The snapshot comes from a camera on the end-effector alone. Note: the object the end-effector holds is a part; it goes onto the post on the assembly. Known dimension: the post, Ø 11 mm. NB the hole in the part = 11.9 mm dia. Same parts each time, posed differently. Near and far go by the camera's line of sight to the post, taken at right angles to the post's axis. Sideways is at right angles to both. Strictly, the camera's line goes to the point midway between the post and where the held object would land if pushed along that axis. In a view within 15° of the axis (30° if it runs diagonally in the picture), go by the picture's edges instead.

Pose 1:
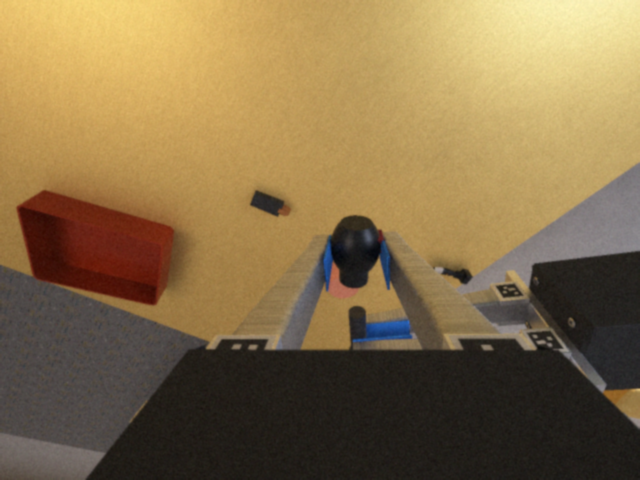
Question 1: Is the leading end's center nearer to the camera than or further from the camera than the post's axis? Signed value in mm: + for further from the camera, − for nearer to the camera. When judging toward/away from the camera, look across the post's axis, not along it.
-3.2

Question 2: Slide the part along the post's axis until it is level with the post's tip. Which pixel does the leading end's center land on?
[355, 315]

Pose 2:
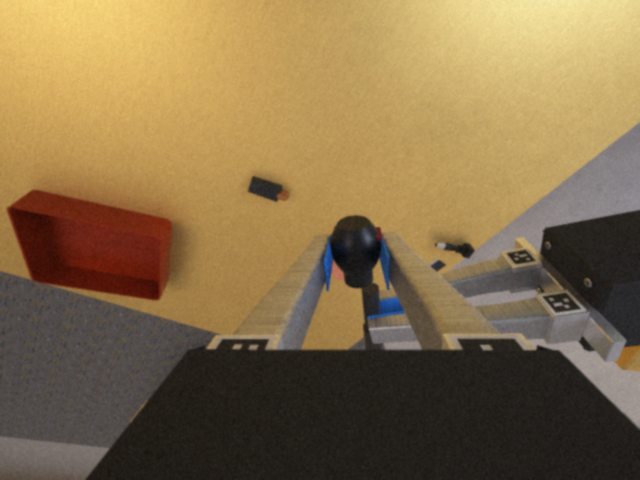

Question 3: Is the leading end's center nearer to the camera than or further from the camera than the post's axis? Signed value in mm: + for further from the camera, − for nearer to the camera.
-9.1

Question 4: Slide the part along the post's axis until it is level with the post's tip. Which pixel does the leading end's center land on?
[360, 299]

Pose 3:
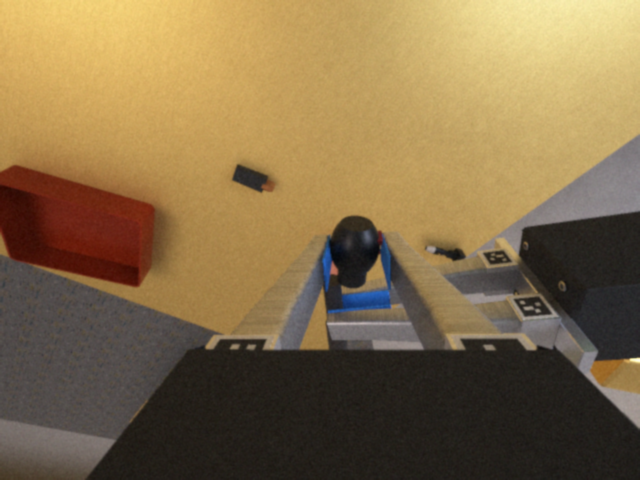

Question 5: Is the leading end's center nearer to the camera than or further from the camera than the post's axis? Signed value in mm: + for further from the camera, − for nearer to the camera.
-1.5

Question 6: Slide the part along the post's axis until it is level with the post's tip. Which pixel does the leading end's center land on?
[351, 280]

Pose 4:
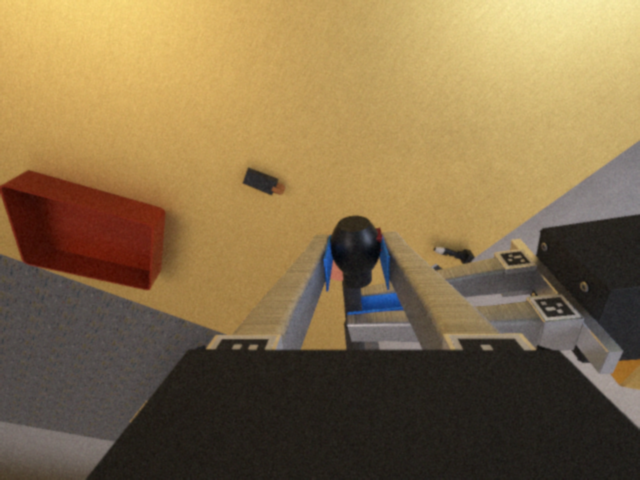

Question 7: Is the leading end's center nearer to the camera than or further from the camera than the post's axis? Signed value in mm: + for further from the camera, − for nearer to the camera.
-2.3

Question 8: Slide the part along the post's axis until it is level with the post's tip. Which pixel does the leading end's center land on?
[357, 284]

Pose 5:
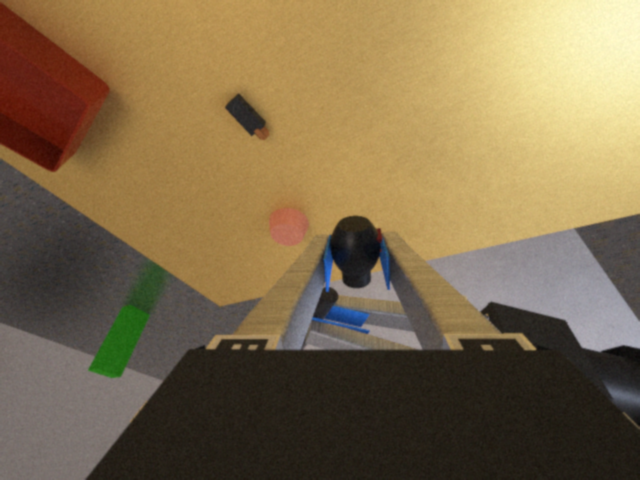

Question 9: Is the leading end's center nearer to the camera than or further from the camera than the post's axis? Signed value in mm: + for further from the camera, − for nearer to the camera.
8.2

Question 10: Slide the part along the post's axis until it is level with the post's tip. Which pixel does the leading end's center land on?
[345, 293]

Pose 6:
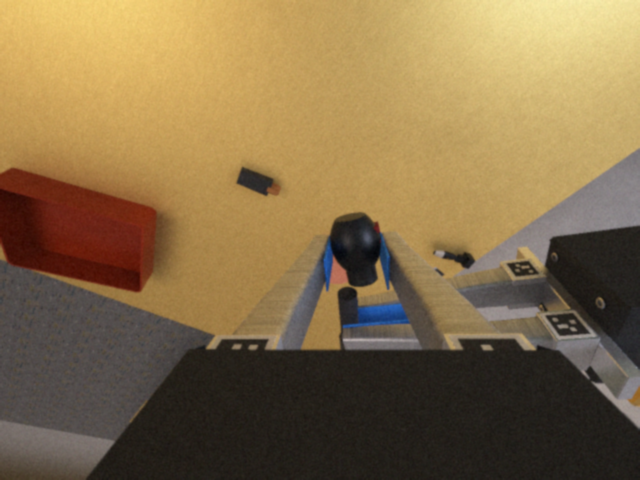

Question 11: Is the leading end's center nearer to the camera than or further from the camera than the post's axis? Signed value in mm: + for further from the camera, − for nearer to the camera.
6.1

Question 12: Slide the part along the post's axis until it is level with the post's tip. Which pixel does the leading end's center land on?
[363, 285]

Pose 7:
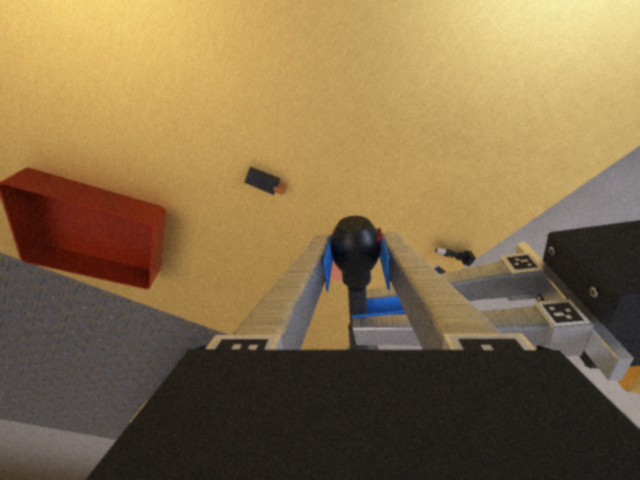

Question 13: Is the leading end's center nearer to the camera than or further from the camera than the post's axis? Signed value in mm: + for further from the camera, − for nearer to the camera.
0.0

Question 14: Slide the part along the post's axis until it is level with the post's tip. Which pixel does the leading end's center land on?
[356, 285]

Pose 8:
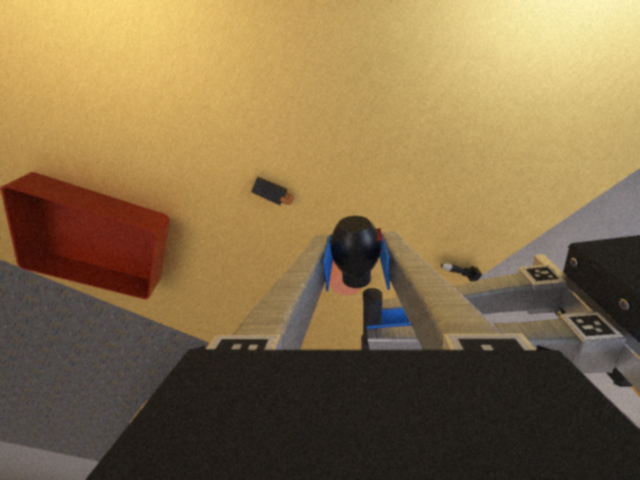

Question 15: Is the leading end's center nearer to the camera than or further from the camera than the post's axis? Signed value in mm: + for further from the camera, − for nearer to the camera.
6.5

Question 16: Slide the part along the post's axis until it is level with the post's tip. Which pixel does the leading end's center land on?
[356, 286]
